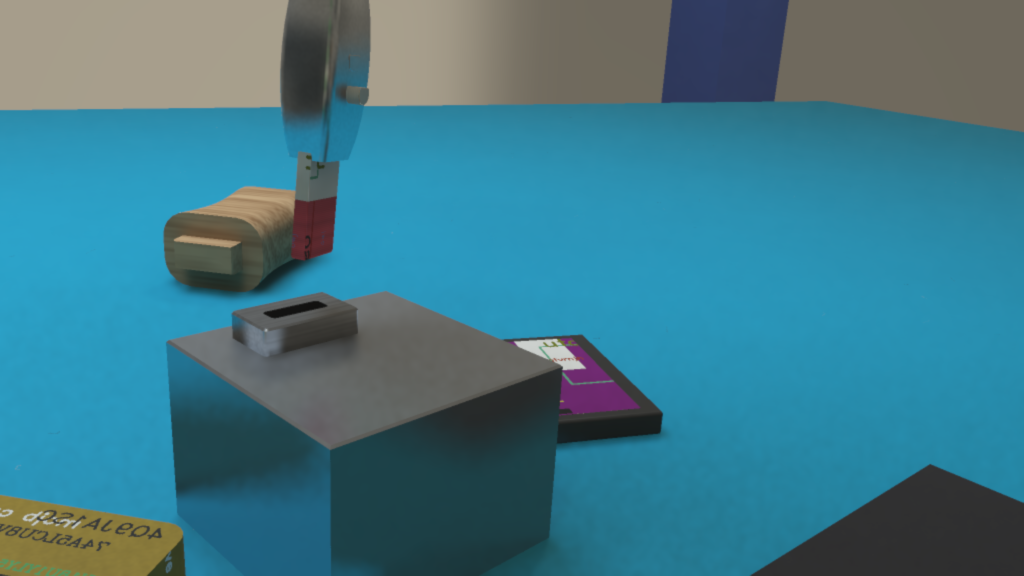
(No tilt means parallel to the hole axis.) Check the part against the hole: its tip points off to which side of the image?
Left
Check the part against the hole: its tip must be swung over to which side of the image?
Right
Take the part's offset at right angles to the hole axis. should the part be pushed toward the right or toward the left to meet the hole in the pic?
toward the left
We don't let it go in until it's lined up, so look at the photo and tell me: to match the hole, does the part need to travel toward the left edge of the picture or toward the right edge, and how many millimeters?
Toward the left edge, 3.3 mm
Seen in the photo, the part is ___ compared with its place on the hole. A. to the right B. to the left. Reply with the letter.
A
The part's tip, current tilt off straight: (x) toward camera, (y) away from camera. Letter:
x
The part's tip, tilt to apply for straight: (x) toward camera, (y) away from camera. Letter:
y
